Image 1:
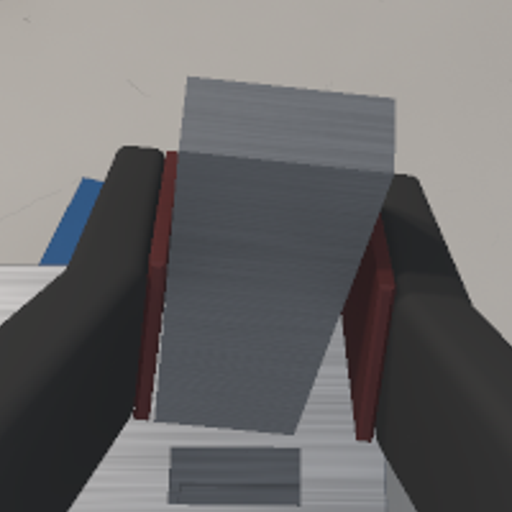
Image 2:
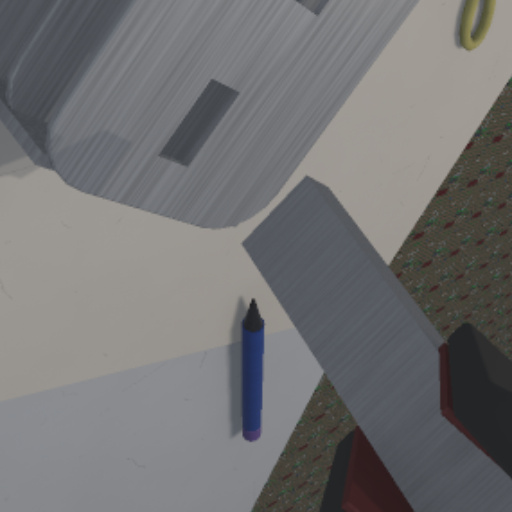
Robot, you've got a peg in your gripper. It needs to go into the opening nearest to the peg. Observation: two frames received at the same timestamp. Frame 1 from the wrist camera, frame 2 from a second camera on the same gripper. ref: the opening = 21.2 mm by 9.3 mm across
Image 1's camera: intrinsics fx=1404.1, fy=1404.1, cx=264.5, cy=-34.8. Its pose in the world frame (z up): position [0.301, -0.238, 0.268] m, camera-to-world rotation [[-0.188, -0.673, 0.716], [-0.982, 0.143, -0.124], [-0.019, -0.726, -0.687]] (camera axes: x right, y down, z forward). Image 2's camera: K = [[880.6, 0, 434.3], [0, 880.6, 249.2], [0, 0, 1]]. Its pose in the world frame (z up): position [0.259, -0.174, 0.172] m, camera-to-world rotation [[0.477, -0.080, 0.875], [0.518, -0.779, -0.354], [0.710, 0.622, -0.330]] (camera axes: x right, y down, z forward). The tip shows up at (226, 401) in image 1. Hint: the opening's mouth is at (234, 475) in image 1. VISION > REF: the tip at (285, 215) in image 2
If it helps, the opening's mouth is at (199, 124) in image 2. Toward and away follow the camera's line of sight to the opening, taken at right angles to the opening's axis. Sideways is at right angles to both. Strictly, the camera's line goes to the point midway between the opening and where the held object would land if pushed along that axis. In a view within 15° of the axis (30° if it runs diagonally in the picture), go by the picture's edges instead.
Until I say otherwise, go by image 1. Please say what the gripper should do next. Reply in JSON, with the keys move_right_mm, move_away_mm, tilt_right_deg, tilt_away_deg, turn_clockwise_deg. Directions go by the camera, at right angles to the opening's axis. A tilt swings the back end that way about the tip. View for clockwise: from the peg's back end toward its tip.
{"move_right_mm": -0.2, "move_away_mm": 0.4, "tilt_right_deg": -6, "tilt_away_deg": 4, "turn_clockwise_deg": -3}
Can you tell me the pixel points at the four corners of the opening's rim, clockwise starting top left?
(170, 446), (300, 447), (300, 506), (167, 504)
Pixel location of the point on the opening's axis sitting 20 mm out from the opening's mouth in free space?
(229, 434)
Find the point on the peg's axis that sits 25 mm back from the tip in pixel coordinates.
(240, 341)
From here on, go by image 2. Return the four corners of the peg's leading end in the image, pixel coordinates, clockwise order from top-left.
(306, 174), (328, 187), (265, 253), (241, 243)
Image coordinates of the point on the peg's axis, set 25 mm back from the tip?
(345, 300)
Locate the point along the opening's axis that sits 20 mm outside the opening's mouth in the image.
(247, 173)
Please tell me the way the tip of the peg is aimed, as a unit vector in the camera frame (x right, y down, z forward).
[-0.54, -0.67, 0.50]
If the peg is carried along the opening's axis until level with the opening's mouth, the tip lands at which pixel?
(197, 124)
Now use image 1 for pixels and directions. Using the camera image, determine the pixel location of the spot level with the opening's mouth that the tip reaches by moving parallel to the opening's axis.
(236, 478)
